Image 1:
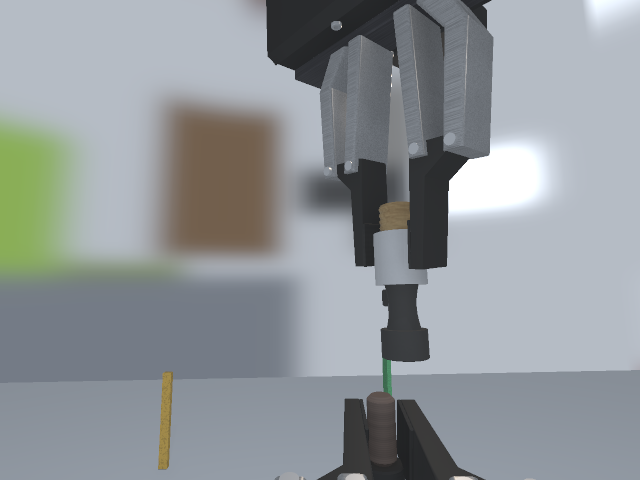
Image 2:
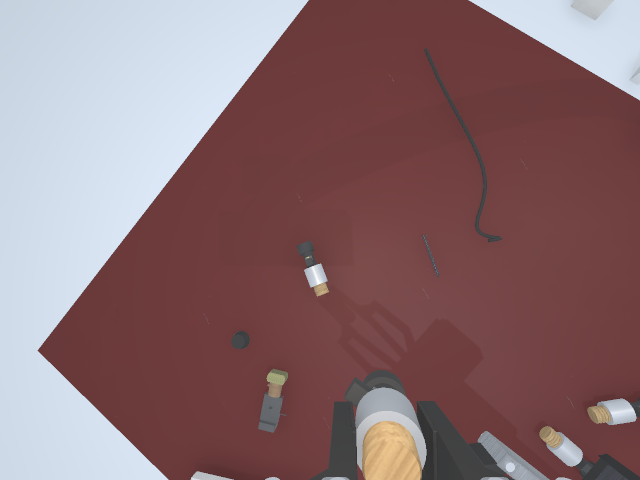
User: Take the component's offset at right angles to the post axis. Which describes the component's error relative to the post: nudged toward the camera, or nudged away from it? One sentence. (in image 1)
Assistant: It's nudged away from the camera.

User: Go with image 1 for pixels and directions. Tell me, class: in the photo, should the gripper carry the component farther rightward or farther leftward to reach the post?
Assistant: It should carry it farther leftward.
